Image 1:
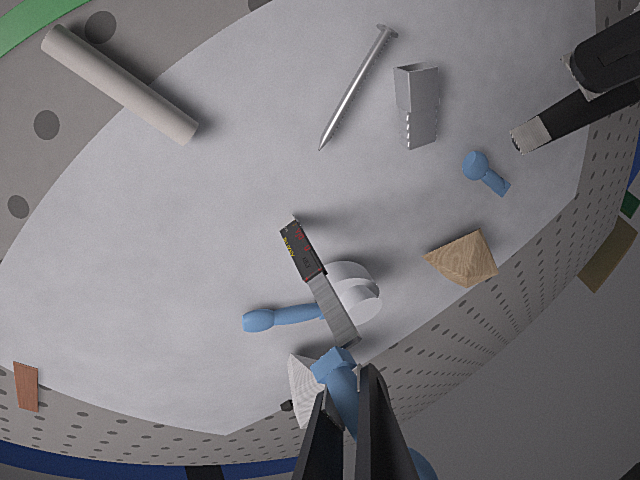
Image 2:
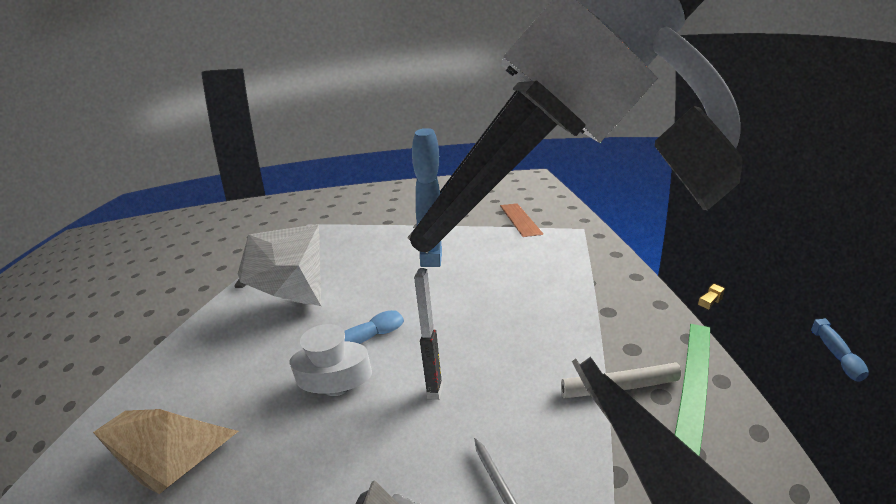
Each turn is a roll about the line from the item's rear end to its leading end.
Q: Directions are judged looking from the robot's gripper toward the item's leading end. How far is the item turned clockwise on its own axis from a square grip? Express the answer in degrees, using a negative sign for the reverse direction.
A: -4

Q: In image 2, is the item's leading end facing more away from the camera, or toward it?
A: Away
